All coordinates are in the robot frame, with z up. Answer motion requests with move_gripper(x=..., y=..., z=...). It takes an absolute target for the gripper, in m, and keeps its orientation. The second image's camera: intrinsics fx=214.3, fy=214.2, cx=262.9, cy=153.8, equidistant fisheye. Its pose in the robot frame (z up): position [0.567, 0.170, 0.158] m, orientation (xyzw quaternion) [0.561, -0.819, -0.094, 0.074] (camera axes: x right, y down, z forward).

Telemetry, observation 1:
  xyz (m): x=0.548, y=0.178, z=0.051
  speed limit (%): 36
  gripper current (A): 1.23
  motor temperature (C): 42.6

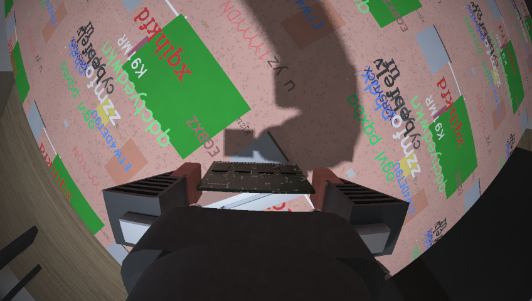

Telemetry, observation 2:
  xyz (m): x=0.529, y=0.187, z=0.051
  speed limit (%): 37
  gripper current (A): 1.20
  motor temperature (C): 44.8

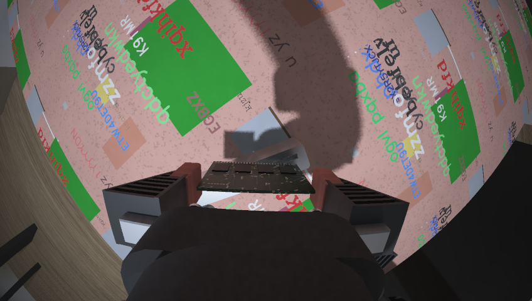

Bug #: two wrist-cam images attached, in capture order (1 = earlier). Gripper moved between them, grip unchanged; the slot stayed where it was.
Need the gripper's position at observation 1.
x=0.548, y=0.178, z=0.051

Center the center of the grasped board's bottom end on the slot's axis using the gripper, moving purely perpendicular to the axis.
move_gripper(x=0.522, y=0.187, z=0.051)

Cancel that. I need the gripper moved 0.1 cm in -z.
move_gripper(x=0.529, y=0.187, z=0.050)
